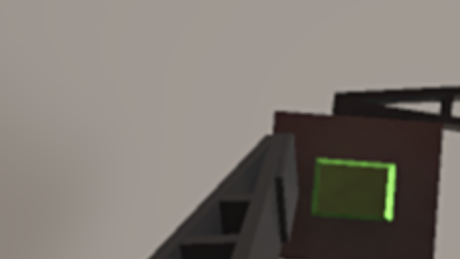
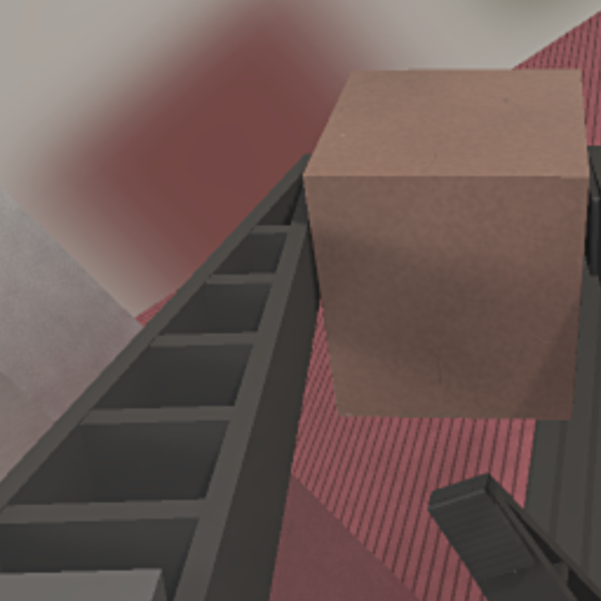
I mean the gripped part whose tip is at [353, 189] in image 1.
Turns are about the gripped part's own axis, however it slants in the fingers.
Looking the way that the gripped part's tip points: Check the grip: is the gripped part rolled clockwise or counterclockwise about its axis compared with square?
clockwise
